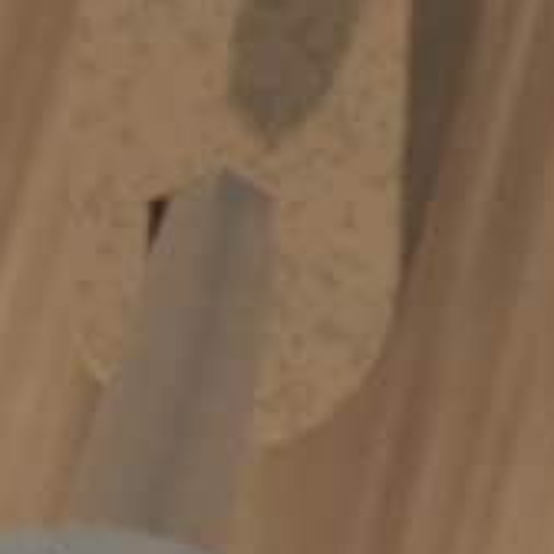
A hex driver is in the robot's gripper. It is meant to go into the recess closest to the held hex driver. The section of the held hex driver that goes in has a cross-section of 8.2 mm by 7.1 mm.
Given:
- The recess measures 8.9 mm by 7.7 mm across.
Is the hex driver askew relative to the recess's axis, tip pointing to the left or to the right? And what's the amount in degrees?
1 degree right
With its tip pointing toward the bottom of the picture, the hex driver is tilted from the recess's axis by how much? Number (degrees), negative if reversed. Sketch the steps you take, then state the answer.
Tip at (224, 223)
50 mm back along its center line: (157, 487)
If it were straight, that would be at (172, 131)
The difference has a component of 352.3 px toward the bottom of the picture
At about 19.94 px/mm, that's 352.3 / 19.94 = 17.7 mm
Its tail end leans asin(17.7 / 50) = 21° that way, so its tip points toward the top of the picture
Answer: -21
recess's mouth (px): (201, 233)
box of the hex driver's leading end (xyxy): [178, 175, 269, 270]
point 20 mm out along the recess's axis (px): (182, 206)
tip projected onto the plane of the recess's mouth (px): (229, 232)
